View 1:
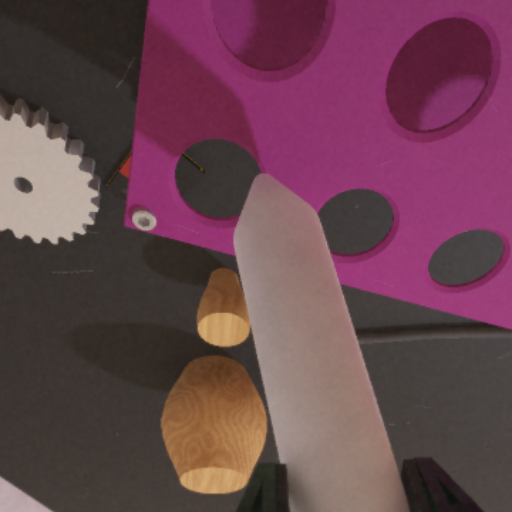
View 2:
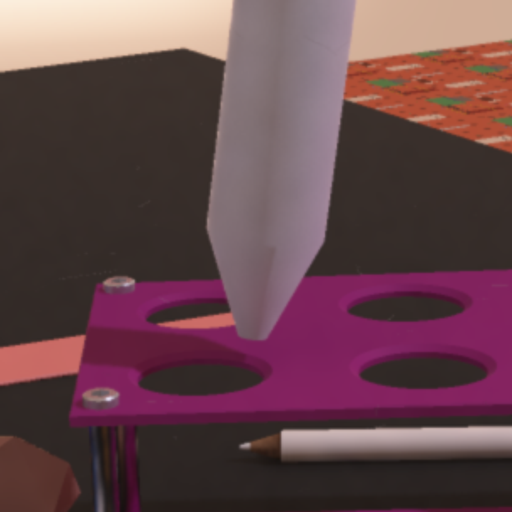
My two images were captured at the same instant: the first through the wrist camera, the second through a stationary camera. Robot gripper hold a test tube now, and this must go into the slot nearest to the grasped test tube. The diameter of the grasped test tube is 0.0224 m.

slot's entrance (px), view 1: (219, 186)
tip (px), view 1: (263, 183)
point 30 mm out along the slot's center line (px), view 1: (217, 268)
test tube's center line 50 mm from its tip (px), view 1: (301, 330)
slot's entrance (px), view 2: (200, 372)
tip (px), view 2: (252, 336)
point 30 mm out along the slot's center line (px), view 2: (195, 218)
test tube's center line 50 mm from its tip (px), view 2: (285, 75)
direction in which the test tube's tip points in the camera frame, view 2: [-0.09, 0.95, 0.31]
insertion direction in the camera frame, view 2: [0.06, 0.93, 0.36]
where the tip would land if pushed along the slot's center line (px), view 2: (252, 357)
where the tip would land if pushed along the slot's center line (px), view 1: (262, 172)

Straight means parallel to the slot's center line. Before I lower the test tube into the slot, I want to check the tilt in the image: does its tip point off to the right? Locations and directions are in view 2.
No

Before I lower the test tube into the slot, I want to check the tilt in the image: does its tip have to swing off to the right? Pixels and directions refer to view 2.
Yes

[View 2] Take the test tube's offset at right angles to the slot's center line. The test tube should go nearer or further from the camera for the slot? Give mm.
Nearer, 8 mm.

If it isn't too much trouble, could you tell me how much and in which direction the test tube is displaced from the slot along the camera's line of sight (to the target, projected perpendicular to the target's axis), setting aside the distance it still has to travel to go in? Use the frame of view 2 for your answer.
8 mm away from the camera

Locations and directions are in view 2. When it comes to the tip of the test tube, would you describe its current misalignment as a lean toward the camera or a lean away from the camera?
Toward

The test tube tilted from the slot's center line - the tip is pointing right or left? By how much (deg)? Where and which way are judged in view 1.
left, 9°

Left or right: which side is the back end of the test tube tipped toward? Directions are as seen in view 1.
Right
